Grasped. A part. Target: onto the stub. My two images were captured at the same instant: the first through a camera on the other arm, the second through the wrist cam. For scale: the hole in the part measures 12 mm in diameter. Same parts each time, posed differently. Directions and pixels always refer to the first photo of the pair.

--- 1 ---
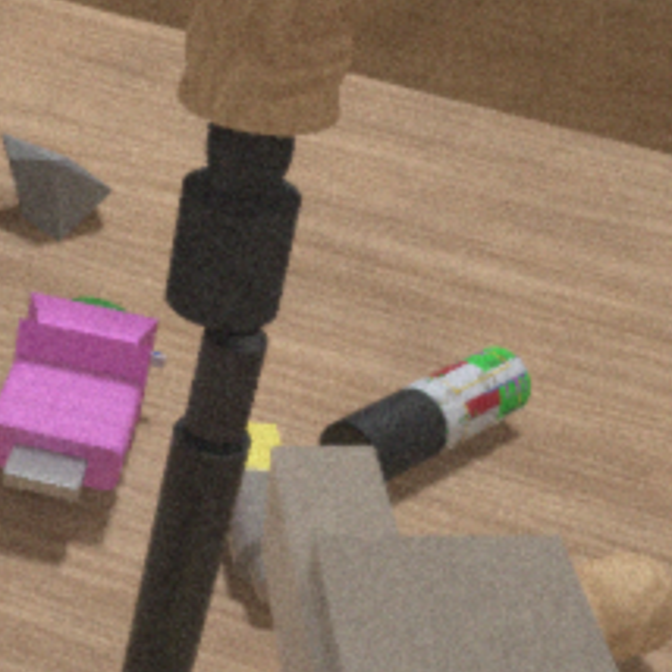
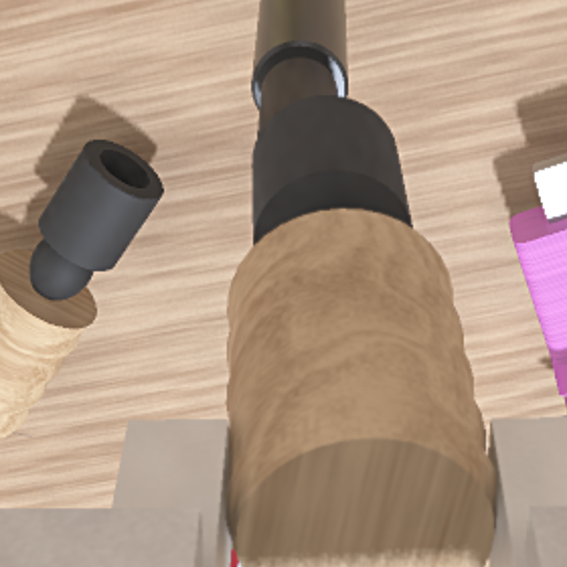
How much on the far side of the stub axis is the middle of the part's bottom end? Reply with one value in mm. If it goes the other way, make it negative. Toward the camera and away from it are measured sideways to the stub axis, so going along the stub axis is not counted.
0.6
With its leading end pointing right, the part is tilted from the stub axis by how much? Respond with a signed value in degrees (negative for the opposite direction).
2
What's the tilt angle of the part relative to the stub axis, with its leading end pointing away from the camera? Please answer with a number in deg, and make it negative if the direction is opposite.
-2
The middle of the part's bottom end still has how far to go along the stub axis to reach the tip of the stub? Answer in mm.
3.0 mm

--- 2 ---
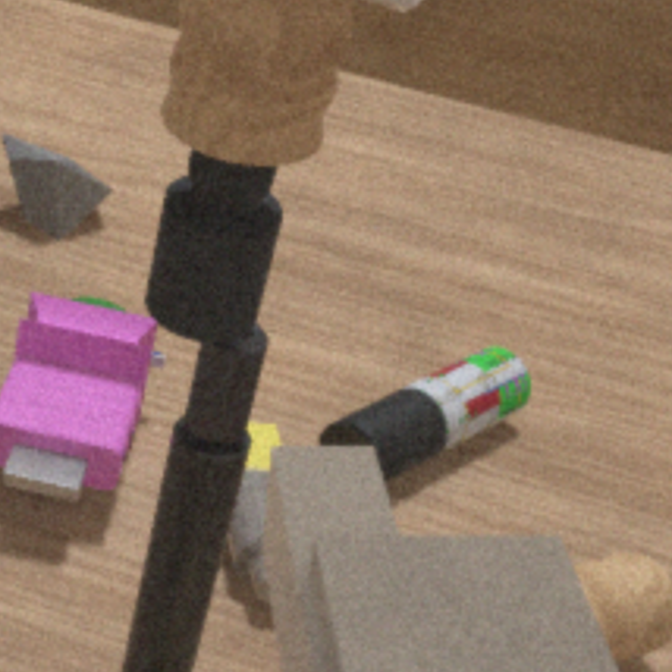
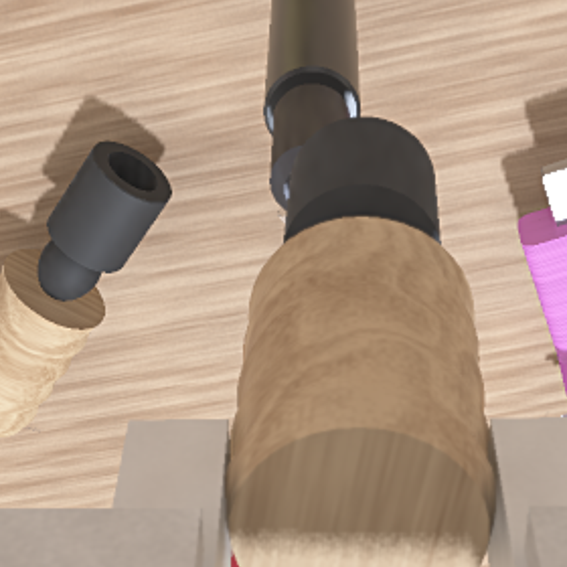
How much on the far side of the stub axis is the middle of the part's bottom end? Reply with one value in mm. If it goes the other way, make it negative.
1.2
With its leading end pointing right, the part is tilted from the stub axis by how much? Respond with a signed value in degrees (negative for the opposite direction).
0
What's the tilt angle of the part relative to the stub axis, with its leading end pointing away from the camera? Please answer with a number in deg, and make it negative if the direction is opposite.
4
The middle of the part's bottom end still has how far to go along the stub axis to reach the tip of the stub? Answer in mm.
0.7 mm

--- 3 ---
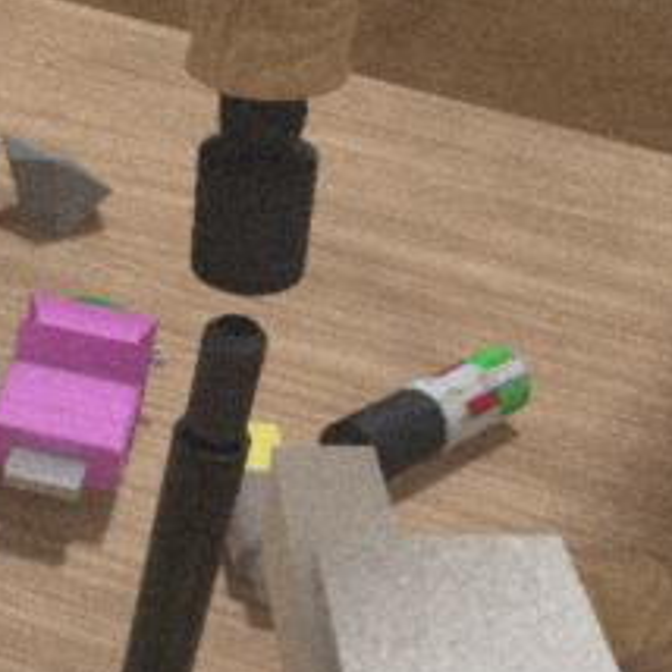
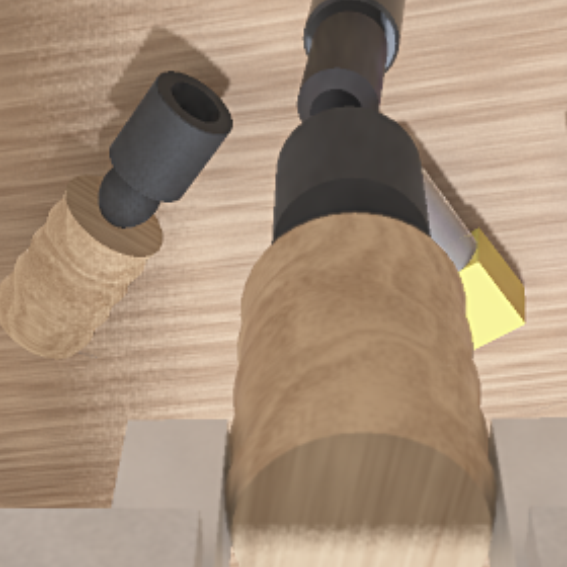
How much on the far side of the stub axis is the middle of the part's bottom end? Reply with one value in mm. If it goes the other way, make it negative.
4.9
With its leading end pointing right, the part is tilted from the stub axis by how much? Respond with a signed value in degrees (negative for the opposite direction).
6
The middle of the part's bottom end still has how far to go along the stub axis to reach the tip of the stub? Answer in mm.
8.2 mm

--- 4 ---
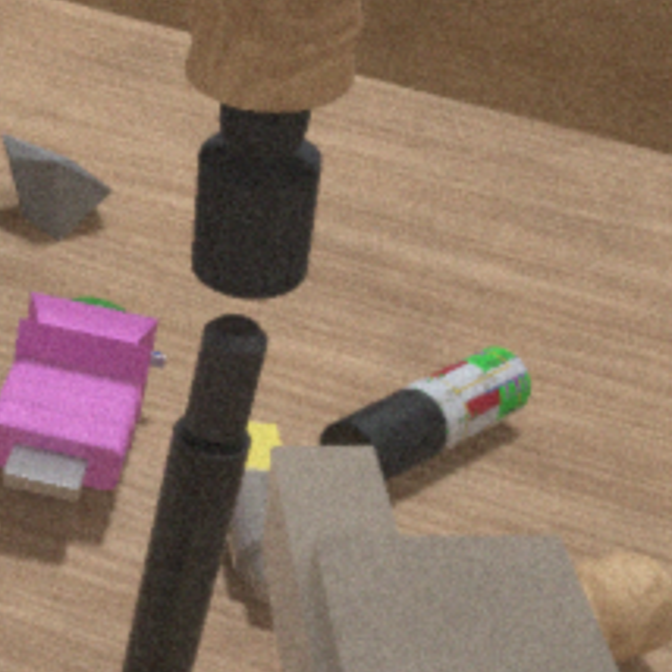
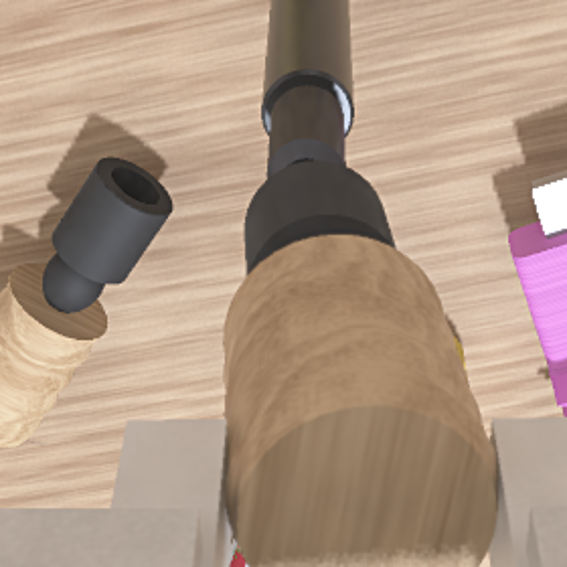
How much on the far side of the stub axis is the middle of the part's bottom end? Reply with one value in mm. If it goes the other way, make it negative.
2.3
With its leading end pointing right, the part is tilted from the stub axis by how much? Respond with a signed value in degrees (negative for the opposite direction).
6
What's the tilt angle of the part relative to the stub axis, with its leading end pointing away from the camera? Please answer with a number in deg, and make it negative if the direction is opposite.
6
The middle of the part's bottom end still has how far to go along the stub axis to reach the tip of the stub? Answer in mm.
9.9 mm
